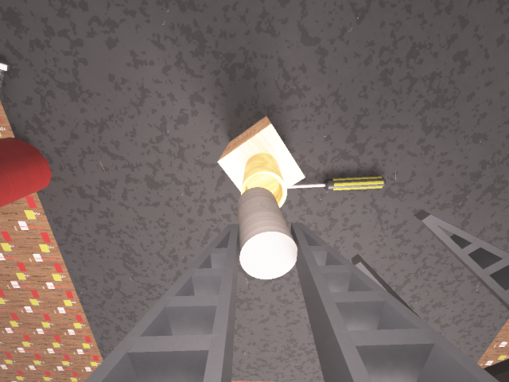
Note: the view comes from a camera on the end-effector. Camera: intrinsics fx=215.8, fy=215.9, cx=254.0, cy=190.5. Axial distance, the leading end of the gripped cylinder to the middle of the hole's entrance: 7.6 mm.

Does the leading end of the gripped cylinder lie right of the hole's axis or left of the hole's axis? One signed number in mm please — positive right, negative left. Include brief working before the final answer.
Leading end at (256, 205), hole at (263, 193)
Gap along the axis ≈ 7.6 mm
Pushed straight in, it lands at (256, 200)
Its miss has a component of 7.2 px left
Scale that way ≈ 1.5 px/mm
Offset = 7.2 / 1.5 = 4.8 mm
=> -4.8
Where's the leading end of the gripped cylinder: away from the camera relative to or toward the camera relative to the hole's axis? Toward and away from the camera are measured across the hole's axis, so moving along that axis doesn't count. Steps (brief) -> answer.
Leading end at (256, 205), hole at (263, 193)
Gap along the axis ≈ 7.6 mm
Pushed straight in, it lands at (256, 200)
Its miss has a component of 6.5 px away from the camera
Scale that way ≈ 1.36 px/mm
Offset = 6.5 / 1.36 = 4.8 mm
=> away
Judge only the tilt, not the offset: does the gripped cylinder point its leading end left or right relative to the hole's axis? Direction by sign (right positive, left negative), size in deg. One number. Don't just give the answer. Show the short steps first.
Leading end at (256, 205)
30 mm back along its center line: (263, 231)
If it were straight, that would be at (257, 231)
The difference has a component of 6.0 px right
At about 1.95 px/mm, that's 6.0 / 1.95 = 3.1 mm
Its rear end leans asin(3.1 / 30) = 6° that way, so its leading end points left
=> -6
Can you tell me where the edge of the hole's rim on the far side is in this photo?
(264, 210)
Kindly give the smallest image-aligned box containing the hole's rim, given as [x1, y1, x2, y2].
[244, 175, 282, 210]
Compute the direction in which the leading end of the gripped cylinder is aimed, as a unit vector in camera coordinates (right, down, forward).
[-0.09, -0.38, 0.92]
